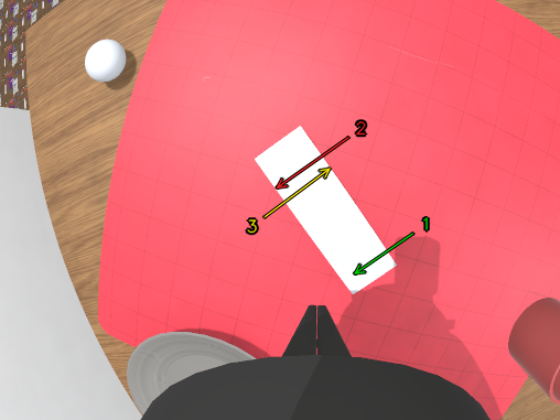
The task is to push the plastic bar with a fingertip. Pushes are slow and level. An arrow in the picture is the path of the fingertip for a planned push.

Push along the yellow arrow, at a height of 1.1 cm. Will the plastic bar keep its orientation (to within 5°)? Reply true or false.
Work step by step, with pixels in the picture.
The push goes from (264, 217) to (329, 168).
In the picture, it goes mostly right.
The center of mass is at (327, 212).
The push's line passes above the center of mass.
Pushing right, above the center of mass, turns it clockwise.
Answer: false
